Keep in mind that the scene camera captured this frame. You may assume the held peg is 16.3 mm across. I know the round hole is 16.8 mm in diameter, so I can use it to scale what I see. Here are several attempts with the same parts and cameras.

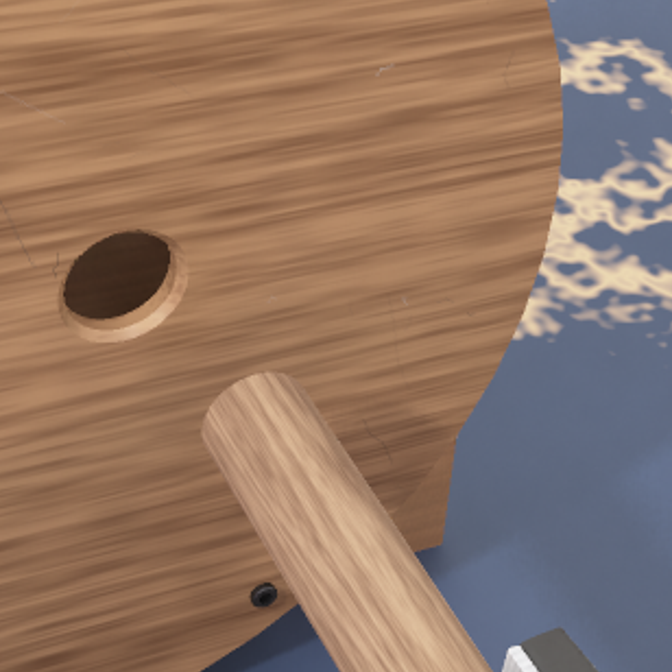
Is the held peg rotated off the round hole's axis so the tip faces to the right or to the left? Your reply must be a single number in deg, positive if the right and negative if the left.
0.0
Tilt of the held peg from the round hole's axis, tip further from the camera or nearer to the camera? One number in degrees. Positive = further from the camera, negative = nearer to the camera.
0.0
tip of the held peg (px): (254, 418)
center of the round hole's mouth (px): (124, 286)
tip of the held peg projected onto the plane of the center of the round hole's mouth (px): (221, 365)

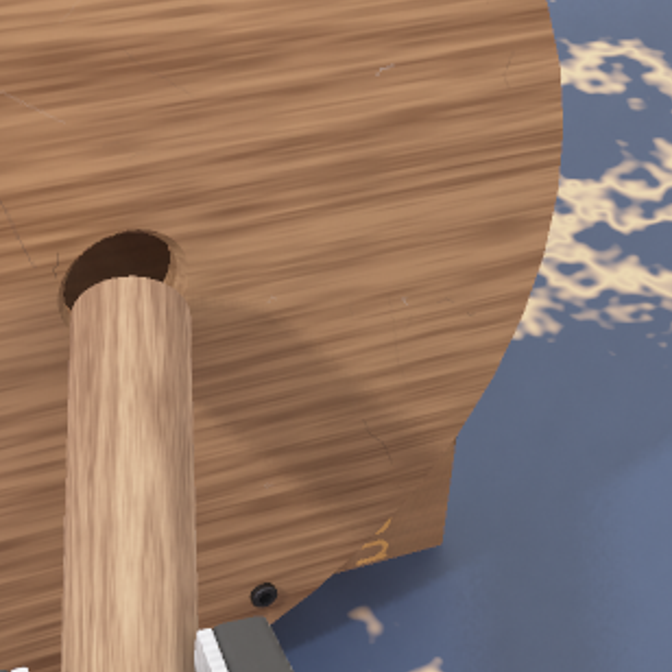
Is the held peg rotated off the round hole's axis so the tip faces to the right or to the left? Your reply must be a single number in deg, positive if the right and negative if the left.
21.4
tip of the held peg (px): (130, 318)
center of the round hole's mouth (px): (124, 286)
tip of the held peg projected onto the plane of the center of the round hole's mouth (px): (111, 285)

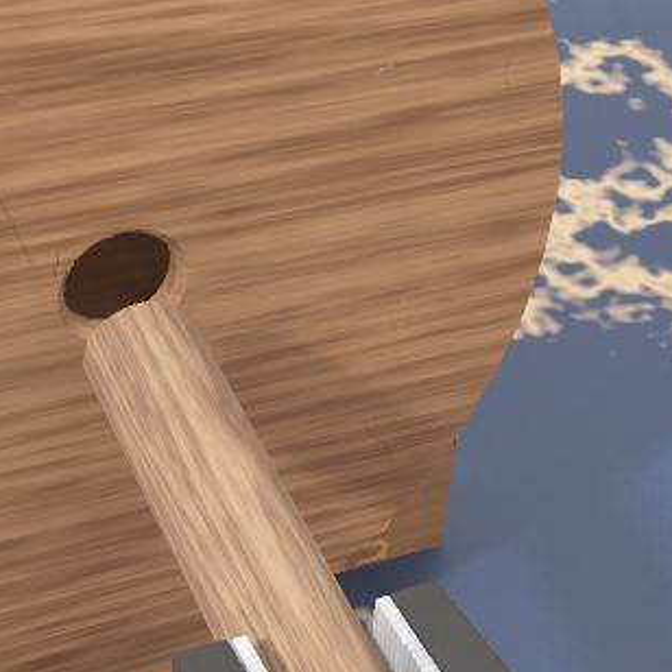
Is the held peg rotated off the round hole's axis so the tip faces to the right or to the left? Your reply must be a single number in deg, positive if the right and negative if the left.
2.4
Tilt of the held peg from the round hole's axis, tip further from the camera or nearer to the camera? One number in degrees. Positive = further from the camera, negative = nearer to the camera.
-2.3
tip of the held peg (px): (140, 347)
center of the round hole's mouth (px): (124, 286)
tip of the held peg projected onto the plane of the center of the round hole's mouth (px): (112, 300)

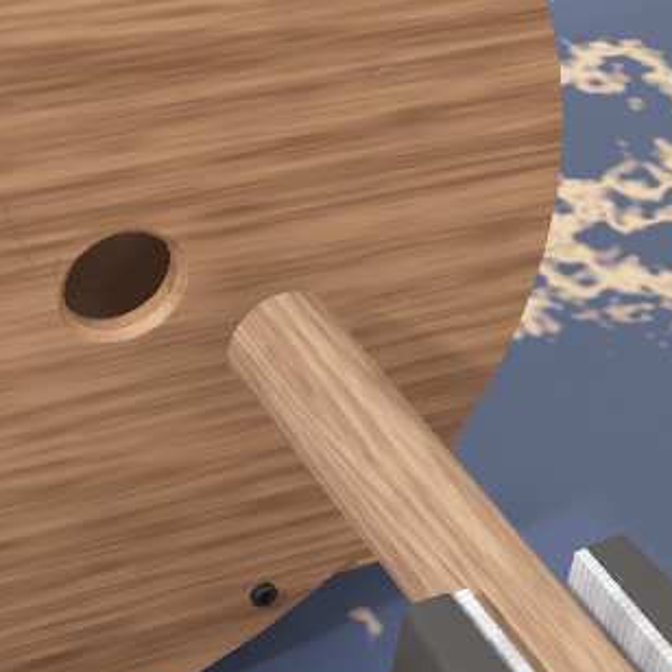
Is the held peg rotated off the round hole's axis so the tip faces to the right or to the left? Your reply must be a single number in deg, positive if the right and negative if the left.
-3.8
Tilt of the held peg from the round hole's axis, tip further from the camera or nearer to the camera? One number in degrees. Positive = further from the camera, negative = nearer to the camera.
-4.2
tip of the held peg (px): (278, 337)
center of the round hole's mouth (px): (124, 286)
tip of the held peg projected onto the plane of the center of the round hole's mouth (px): (254, 301)

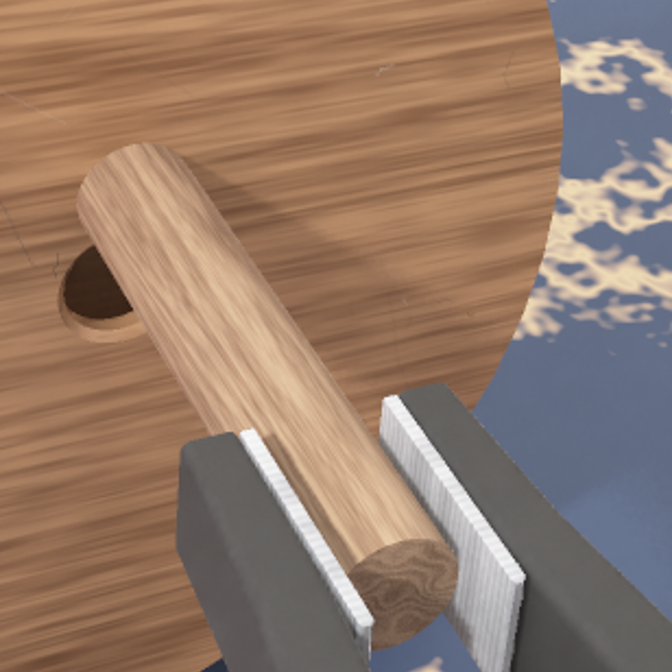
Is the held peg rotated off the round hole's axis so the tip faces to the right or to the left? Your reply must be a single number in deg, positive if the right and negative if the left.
0.0
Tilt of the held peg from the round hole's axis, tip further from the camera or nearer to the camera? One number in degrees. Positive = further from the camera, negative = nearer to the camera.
0.0
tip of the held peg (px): (134, 193)
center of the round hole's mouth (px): (124, 286)
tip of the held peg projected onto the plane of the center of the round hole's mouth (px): (133, 193)

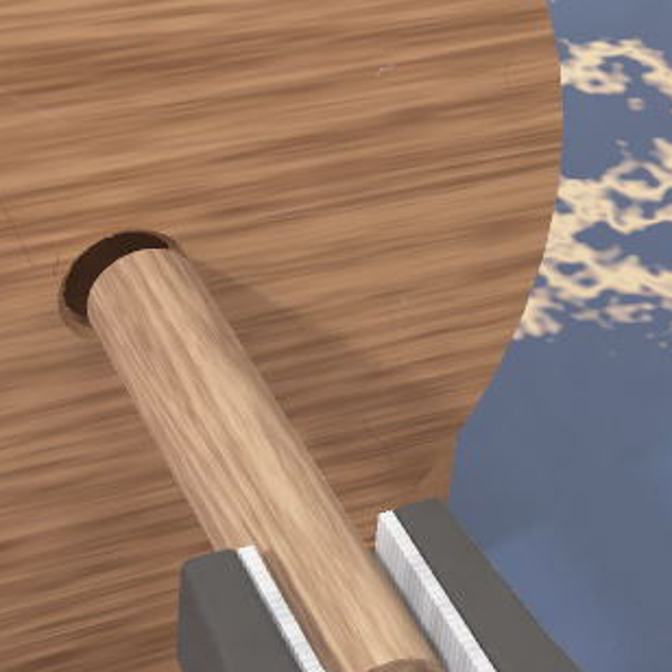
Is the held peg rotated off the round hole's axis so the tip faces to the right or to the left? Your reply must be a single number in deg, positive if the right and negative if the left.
0.8
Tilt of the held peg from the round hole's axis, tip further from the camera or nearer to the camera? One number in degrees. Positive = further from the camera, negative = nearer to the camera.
0.3
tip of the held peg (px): (142, 296)
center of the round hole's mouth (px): (124, 286)
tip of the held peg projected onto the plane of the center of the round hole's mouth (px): (138, 289)

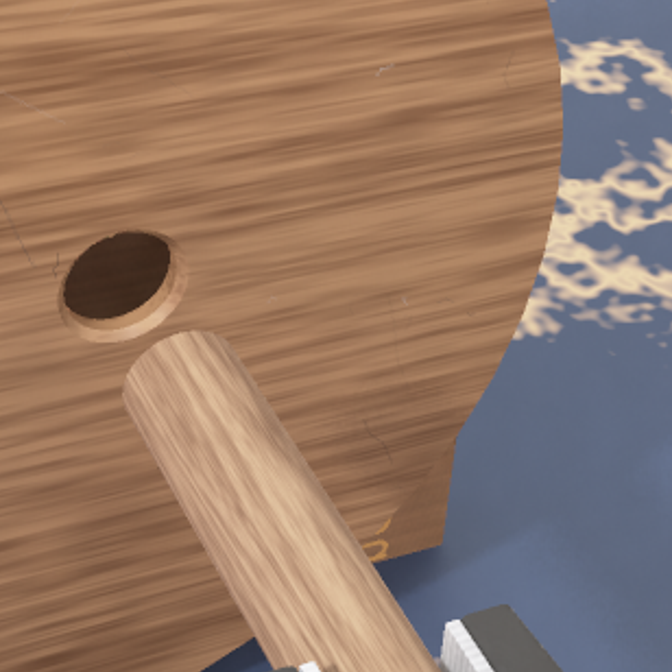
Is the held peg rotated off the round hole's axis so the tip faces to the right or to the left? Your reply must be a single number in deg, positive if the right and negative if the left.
0.0
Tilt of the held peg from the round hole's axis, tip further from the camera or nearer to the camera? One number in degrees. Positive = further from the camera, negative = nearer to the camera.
0.0
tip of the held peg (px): (180, 380)
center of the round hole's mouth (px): (124, 286)
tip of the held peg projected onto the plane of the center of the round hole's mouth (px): (124, 286)
